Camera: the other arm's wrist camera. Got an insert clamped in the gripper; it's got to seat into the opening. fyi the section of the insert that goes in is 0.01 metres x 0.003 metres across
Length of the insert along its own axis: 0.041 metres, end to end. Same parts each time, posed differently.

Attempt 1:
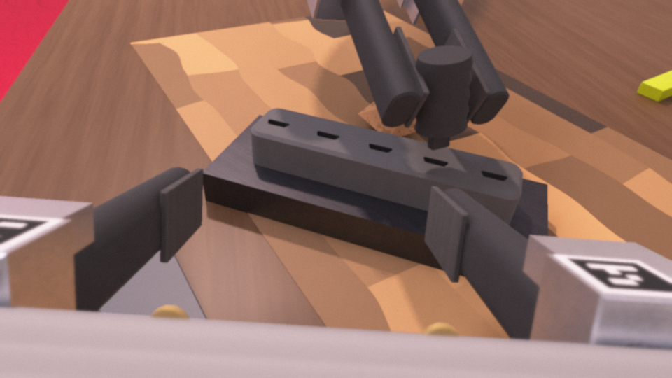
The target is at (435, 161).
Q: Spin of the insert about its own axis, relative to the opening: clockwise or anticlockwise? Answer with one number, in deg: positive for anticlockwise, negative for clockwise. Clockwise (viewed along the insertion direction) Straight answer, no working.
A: 35.5
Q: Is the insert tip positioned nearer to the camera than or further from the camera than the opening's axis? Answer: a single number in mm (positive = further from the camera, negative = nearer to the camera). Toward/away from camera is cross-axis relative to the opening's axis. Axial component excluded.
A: 0.0
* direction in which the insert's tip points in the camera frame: [0.09, 0.79, 0.61]
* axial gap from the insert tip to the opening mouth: 8.1 mm

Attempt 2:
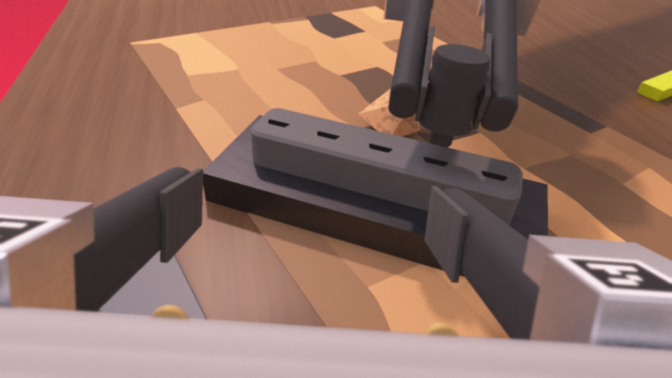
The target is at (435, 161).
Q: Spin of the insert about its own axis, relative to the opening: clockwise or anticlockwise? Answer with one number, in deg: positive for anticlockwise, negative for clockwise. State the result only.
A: 2.2
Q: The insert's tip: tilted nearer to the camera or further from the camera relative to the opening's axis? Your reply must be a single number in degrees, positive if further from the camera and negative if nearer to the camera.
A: 0.1
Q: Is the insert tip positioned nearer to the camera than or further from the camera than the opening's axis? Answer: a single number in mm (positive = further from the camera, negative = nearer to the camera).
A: 2.4
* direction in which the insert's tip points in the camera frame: [-0.07, 0.77, 0.63]
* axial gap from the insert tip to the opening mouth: 8.0 mm

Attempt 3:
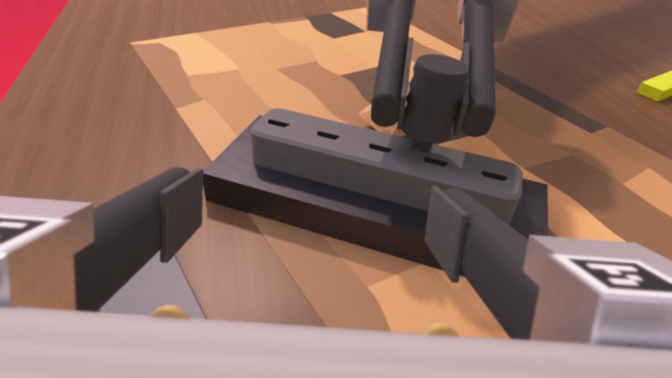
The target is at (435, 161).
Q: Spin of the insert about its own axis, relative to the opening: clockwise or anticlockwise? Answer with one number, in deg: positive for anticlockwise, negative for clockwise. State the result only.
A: 10.3
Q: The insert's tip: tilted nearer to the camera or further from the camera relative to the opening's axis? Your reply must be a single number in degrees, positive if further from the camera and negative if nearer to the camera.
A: 0.4
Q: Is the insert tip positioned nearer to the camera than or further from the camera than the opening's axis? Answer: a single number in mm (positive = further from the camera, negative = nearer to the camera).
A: 4.9
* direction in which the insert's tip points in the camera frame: [-0.10, 0.76, 0.64]
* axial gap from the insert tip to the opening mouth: 1.7 mm

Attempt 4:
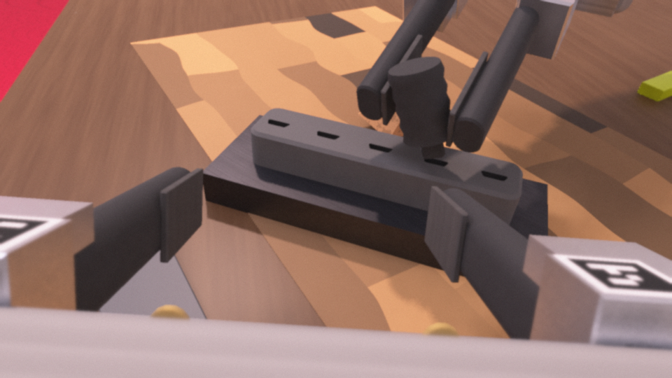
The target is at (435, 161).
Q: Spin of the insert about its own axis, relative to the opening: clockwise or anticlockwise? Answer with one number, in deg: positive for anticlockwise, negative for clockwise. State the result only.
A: 2.1
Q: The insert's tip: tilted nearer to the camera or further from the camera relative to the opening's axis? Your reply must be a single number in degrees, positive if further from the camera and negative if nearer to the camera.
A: -1.4
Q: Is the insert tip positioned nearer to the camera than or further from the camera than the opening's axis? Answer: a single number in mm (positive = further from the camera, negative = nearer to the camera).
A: -3.6
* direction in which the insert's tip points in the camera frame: [0.29, 0.82, 0.50]
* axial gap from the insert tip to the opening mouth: 4.7 mm

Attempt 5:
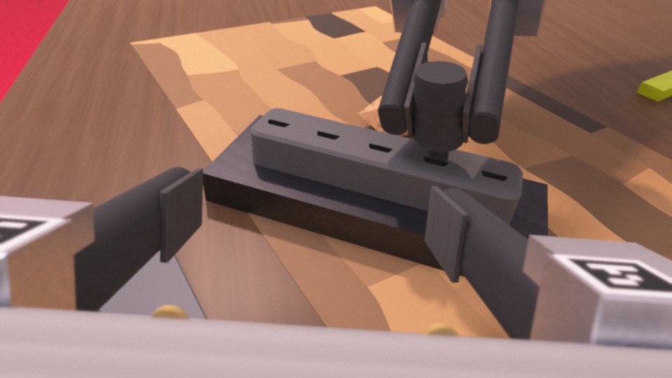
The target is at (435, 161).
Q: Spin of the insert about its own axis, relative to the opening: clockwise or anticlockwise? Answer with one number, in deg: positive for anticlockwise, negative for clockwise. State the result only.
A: -30.4
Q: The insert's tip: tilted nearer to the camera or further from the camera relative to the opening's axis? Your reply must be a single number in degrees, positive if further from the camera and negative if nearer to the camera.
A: 4.3
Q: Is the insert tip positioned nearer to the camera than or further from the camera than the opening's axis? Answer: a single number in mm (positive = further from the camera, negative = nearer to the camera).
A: 2.1
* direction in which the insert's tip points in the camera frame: [0.11, 0.76, 0.64]
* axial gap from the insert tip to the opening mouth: 1.2 mm

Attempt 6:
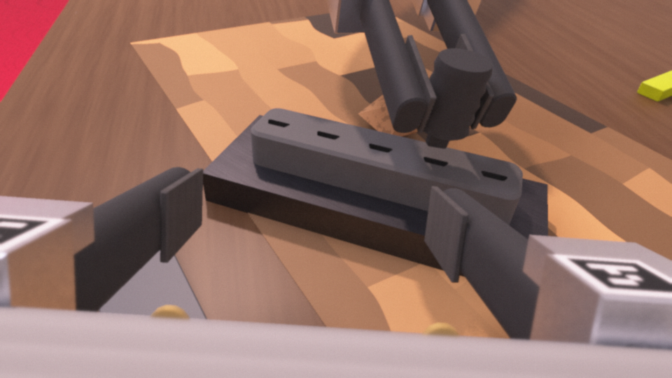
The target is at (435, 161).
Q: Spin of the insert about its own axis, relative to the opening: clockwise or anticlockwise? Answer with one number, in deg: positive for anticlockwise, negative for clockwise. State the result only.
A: 13.5
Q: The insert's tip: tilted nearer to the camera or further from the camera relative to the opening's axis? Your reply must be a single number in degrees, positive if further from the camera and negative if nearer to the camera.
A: 3.6
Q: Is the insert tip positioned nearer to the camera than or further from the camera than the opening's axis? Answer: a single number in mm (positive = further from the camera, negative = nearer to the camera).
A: 2.0
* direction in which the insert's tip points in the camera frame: [-0.12, 0.72, 0.69]
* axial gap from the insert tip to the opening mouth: 7.1 mm

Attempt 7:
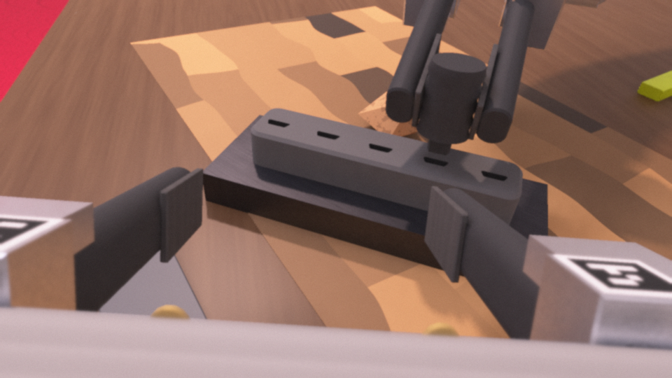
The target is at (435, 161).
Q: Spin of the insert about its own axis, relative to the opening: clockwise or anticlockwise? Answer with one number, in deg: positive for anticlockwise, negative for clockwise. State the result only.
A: 0.0
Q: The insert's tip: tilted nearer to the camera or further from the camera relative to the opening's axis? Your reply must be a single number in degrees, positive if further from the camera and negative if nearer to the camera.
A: 0.0
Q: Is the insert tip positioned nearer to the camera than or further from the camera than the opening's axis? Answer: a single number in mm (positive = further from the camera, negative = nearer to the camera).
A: 0.0
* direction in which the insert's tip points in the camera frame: [-0.06, 0.78, 0.63]
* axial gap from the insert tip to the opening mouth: 5.4 mm

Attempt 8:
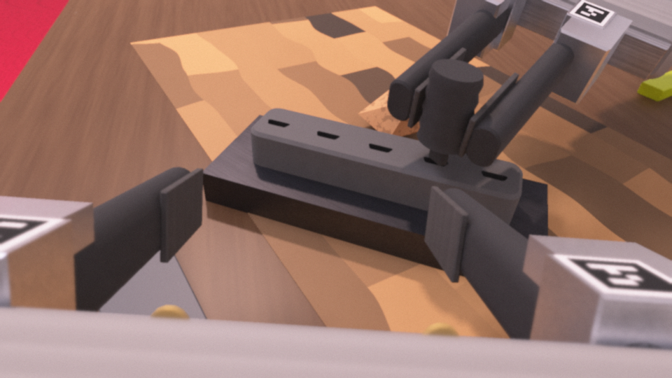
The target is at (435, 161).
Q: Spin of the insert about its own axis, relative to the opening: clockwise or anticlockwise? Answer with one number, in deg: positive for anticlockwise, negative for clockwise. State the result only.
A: -41.4
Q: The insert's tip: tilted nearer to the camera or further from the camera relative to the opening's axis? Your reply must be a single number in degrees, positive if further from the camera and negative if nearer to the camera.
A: 0.0
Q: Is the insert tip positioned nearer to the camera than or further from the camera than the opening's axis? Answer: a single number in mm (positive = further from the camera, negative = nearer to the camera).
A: -4.9
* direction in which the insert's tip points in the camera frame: [-0.06, 0.78, 0.63]
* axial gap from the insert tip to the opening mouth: 4.2 mm
